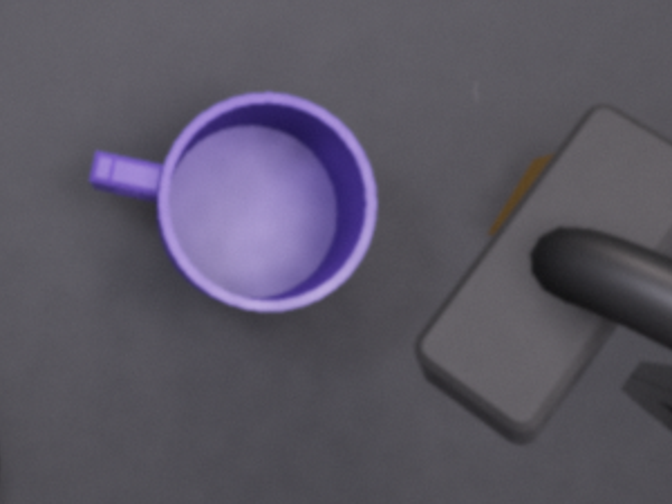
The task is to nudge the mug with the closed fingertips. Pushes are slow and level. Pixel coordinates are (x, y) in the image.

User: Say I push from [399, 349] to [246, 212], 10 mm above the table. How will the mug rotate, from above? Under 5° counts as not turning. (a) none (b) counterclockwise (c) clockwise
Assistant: a
